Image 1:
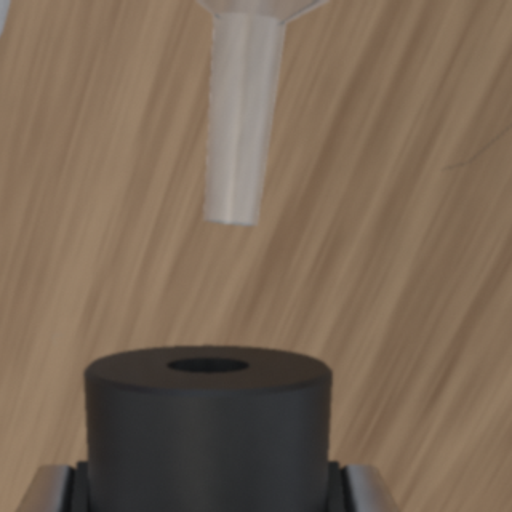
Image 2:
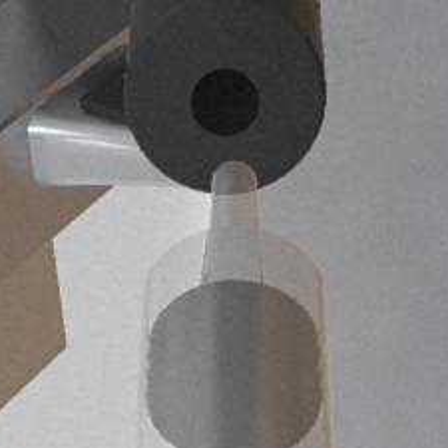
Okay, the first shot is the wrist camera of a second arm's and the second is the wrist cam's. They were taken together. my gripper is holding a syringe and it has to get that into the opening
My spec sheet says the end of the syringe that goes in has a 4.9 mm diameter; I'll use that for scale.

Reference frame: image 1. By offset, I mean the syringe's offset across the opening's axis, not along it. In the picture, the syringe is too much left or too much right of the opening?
Too much right
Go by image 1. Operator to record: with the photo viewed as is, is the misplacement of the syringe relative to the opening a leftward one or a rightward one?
Rightward
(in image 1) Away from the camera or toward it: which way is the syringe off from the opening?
away
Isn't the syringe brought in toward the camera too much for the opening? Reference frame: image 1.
No
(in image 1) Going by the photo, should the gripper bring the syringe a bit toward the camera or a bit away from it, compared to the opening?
A bit toward the camera, 1 mm.
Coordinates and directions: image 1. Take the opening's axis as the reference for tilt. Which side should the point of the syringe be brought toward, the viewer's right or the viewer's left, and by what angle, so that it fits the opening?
The viewer's right, 5.2°
